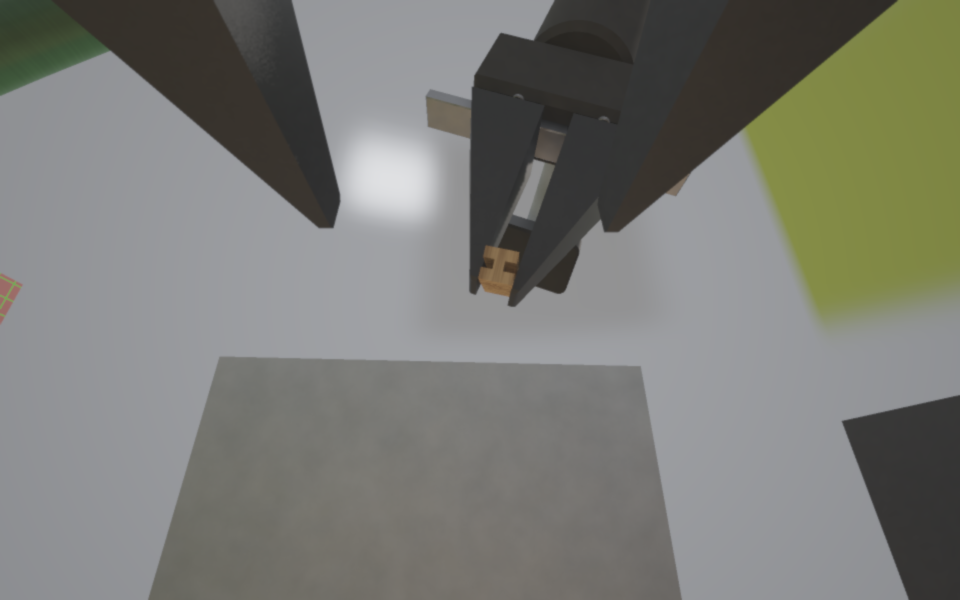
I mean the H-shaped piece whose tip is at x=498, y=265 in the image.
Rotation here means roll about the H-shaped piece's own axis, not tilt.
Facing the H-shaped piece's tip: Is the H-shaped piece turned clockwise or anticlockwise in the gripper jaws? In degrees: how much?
anticlockwise, 6 deg
